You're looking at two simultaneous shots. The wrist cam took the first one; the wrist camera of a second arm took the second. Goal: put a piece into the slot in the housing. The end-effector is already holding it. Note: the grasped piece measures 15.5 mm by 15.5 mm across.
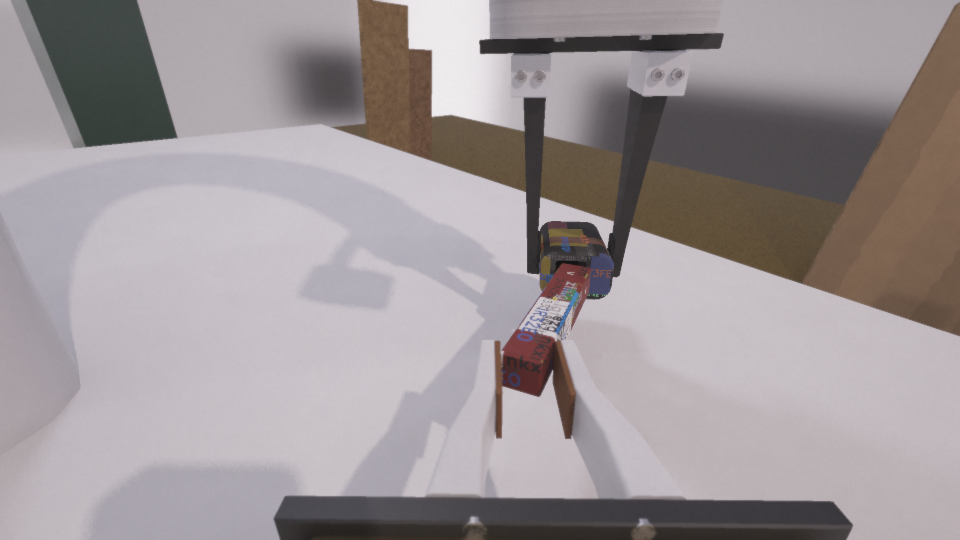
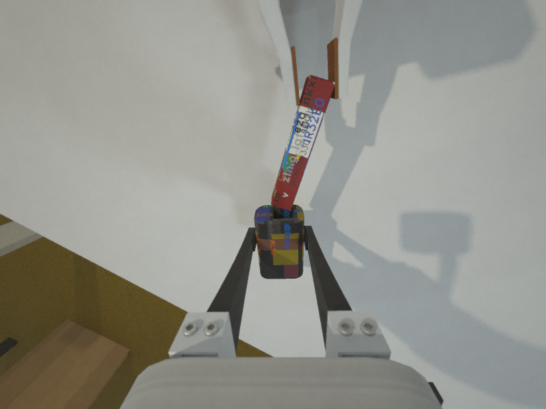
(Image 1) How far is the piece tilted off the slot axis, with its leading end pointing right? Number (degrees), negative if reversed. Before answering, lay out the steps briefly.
Leading end at (575, 278)
50 mm back along its center line: (547, 326)
If it were straight, that would be at (586, 329)
The difference has a component of 37.4 px left
At about 2.49 px/mm, that's 37.4 / 2.49 = 15.0 mm
Its tail end leans asin(15.0 / 50) = 17° that way, so its leading end points right
Answer: 17
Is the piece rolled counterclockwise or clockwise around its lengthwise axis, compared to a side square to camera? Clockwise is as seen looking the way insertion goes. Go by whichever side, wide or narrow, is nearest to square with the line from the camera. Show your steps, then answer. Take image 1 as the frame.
Across its leading end, its midline runs from (562, 276) to (588, 280)
Square to the camera, that would run from (563, 271) to (587, 284)
So it's rolled about 22° counterclockwise
Answer: counterclockwise
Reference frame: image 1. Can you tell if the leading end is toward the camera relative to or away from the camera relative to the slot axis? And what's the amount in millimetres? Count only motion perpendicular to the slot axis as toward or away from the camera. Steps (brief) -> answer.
Image 1: leading end at (575, 278), slot at (569, 274)
Image 2: leading end at (280, 204), slot at (283, 213)
Let g be the gap along the axis, d the offset away from image 1's camera, and s the offset to the right in image 1
s ≈ 2.2 mm
In image 1 it looks 2.3 mm out along the axis: 0.41 g + 0.91 d - 0.01 s = 2.3
In image 2 it looks 6.9 mm out along the axis: 0.86 g + 0.5 d - 0.13 s = 6.9
Solving: g = 9.3 mm, d = -1.6 mm
Answer: toward, 1.6 mm
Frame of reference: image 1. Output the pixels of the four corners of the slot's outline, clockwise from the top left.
(555, 260), (586, 261), (583, 288), (554, 287)
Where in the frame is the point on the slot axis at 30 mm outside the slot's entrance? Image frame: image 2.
(282, 177)
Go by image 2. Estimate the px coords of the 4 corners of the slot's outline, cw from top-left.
(273, 208), (293, 207), (294, 218), (272, 218)
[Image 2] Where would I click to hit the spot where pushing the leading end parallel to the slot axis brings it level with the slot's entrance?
(281, 214)
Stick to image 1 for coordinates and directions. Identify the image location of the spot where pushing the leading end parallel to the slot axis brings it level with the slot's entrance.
(573, 271)
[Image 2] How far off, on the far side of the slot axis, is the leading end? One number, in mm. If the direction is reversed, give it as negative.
-2.1
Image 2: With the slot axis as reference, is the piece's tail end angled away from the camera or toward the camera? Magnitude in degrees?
away, 1°
